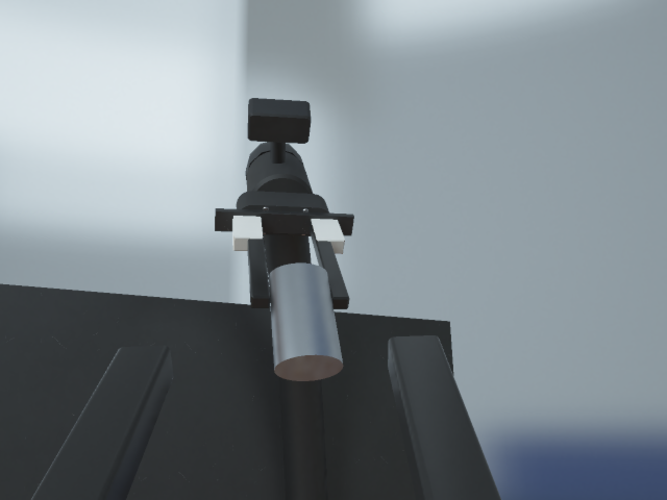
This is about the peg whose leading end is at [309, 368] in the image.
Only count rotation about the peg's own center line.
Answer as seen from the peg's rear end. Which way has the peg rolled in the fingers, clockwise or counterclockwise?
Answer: Clockwise
